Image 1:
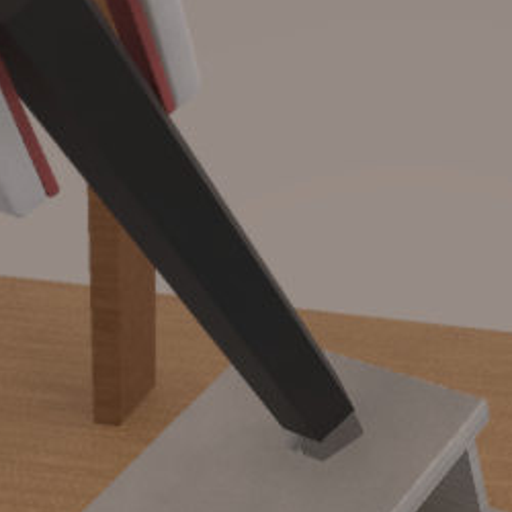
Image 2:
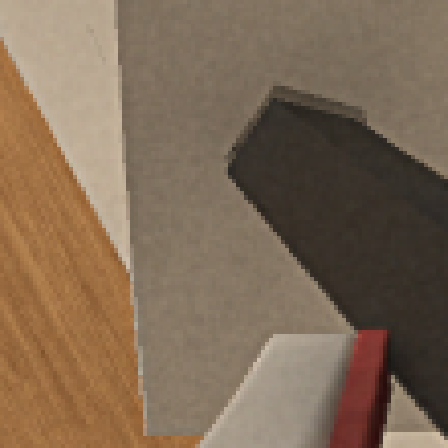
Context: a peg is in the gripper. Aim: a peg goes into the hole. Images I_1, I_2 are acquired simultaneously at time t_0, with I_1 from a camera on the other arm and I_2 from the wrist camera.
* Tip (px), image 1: [317, 408]
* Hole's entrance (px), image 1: [324, 430]
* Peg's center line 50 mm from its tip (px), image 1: [200, 245]
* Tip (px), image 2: [297, 165]
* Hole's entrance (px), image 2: [302, 156]
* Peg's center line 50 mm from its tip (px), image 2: [413, 272]
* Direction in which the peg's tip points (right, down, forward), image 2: [-0.34, -0.23, 0.91]
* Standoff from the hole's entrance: 6 mm
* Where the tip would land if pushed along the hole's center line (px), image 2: [302, 152]
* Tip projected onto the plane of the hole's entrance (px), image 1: [326, 431]
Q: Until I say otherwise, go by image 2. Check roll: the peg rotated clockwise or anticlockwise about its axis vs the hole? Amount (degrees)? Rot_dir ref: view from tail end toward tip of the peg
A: 0 degrees
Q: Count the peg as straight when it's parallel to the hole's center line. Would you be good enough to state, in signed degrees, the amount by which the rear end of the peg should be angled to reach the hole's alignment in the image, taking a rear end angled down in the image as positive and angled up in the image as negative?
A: +3°
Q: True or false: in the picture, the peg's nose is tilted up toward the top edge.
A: False
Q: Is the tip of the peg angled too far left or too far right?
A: Too far left
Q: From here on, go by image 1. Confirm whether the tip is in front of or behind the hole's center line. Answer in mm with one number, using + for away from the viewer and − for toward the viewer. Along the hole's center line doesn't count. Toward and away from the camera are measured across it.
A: 0
